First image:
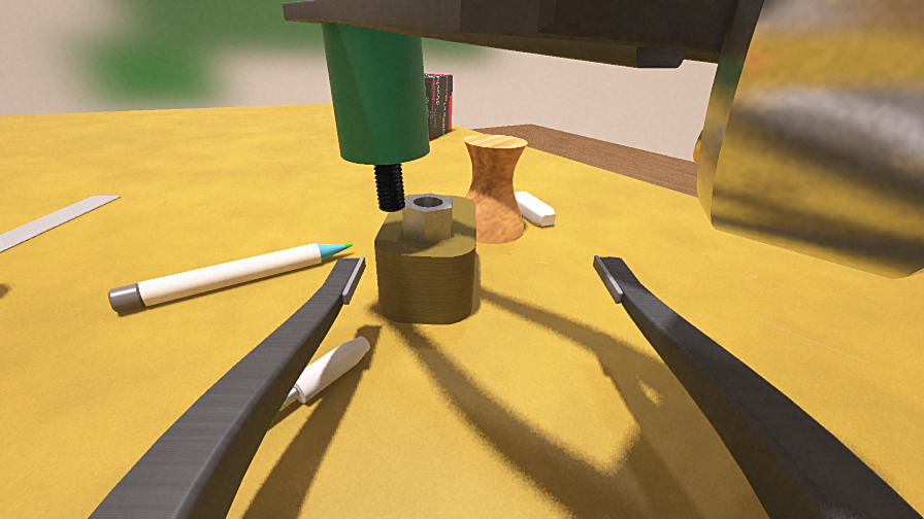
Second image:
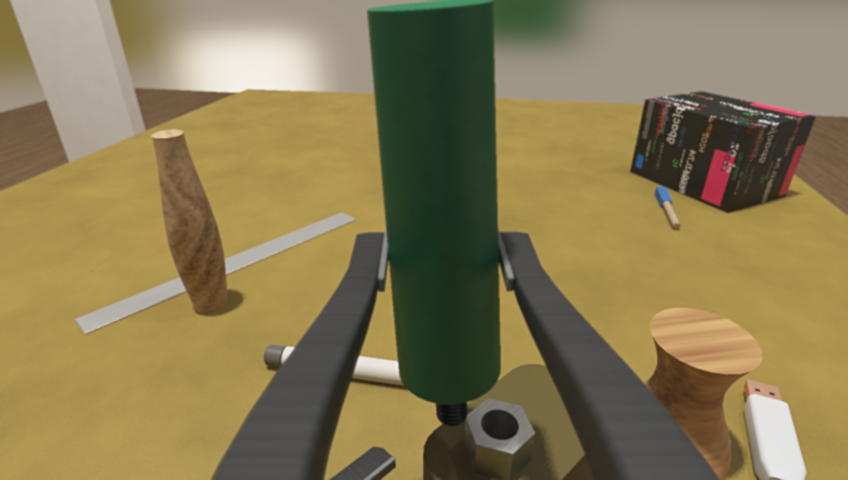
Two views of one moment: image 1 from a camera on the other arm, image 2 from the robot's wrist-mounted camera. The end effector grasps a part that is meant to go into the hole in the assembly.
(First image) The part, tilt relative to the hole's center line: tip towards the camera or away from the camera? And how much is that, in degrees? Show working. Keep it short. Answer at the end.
If it were straight, the part would be seen about 69° from end-on
It's seen about 67° from end-on
Its top leans 69 - 67 = 2° towards the camera, so its tip points away from the camera
=> 2 degrees away
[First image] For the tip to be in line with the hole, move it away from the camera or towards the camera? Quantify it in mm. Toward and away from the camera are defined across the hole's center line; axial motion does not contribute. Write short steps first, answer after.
The first image: tip at x=392, y=207, hole at x=428, y=201
The second image: tip at x=451, y=414, hole at x=499, y=424
Let g be the gap along the axis, d the offset away from the first image's camera, and s the offset to the right in the first image
s ≈ -13.5 mm
In the first image it looks -2.0 mm out along the axis: 0.94 g + 0.35 d + 0.02 s = -2.0
In the second image it looks -14.9 mm across the axis (right is positive): 0.44 d + 0.9 s = -14.9
Solving: g = 0.5 mm, d = -6.2 mm
=> 6.2 mm away
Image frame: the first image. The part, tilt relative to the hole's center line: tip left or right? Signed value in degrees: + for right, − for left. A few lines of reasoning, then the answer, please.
Tip at x=392, y=207
50 mm back along its center line: x=374, y=53
If it were straight, that would be at x=384, y=53
The difference has a component of 8.7 px left
At about 3.36 px/mm, that's 8.7 / 3.36 = 2.6 mm
Its top leans asin(2.6 / 50) = 3° that way, so its tip points right
=> +3
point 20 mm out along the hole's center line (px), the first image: x=427, y=149
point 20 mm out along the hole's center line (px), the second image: x=504, y=375
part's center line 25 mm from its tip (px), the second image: x=448, y=353
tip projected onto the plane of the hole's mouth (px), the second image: x=451, y=415
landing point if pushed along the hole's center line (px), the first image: x=392, y=208
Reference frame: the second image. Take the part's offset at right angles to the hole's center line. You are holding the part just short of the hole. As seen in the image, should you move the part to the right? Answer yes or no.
Yes
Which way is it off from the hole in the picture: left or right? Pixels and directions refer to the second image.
Left
